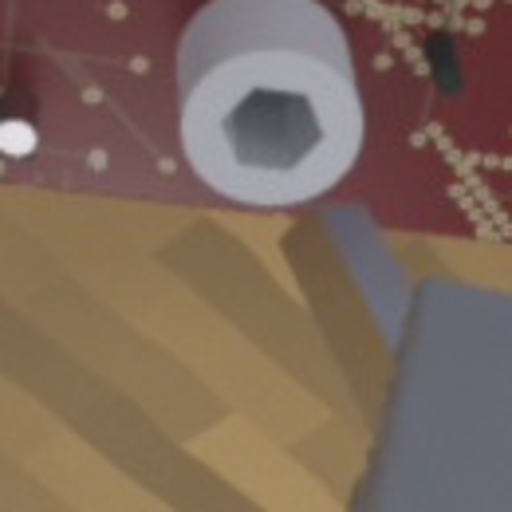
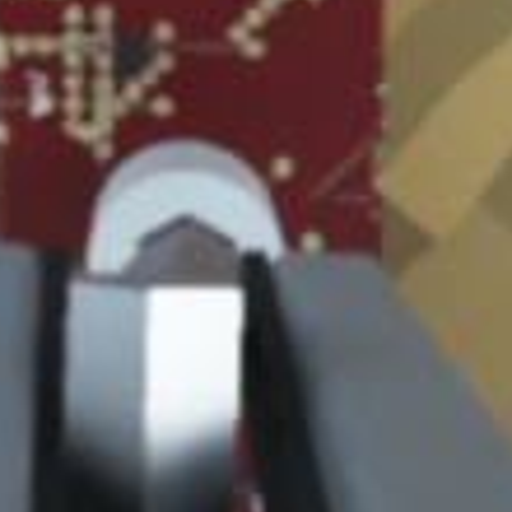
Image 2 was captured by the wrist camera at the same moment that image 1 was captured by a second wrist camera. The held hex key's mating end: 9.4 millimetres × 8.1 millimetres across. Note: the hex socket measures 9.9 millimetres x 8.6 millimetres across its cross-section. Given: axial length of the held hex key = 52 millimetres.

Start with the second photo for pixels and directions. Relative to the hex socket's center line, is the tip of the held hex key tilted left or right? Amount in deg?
Right, 2.5°

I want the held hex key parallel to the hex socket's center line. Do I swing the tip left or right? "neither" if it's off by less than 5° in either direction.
neither

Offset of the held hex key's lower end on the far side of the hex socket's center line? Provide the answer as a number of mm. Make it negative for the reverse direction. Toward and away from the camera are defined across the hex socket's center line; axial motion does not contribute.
-3.5

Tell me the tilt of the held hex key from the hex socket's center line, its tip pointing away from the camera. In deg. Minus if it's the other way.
10.9

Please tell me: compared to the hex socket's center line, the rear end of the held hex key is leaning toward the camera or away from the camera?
Toward

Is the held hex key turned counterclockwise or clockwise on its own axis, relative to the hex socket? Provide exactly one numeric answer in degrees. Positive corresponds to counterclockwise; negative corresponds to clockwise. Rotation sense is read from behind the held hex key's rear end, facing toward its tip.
-1.1
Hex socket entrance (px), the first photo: [272, 130]
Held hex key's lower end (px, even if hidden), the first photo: [327, 239]
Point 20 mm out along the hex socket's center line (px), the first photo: [289, 254]
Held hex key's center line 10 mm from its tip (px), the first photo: [361, 304]
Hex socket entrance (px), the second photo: [186, 268]
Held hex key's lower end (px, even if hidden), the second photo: [190, 284]
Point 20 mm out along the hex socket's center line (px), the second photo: [189, 343]
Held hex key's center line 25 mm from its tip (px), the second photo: [175, 324]
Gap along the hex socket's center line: 16.9 mm
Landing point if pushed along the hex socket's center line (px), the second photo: [187, 227]
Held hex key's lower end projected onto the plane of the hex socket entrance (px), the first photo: [310, 135]

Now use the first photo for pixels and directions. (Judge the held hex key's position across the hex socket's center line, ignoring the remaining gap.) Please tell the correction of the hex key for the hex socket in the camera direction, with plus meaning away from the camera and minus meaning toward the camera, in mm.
-1.1 mm

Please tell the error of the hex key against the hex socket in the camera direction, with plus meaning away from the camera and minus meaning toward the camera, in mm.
+1.1 mm
